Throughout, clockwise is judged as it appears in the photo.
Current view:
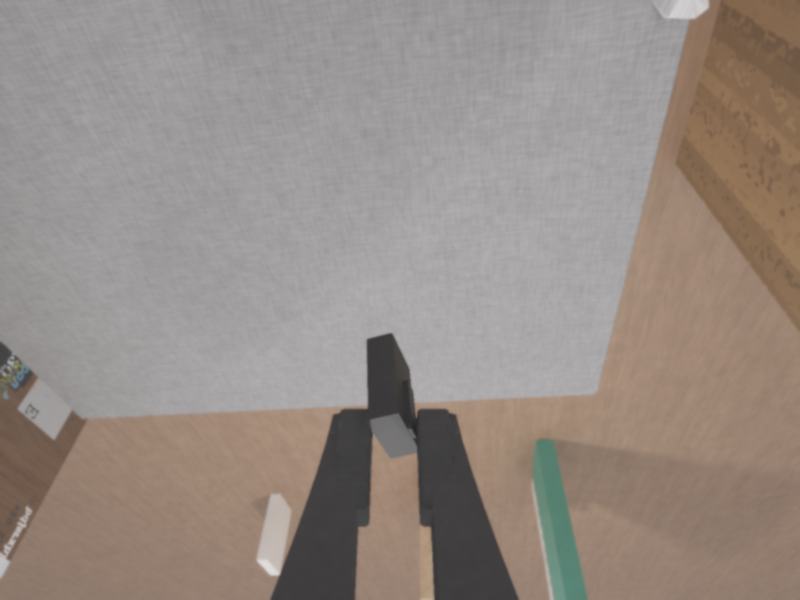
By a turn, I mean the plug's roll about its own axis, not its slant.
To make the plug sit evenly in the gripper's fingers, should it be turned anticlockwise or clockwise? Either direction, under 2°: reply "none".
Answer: clockwise
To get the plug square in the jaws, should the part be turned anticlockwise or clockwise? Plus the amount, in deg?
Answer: clockwise, 17°
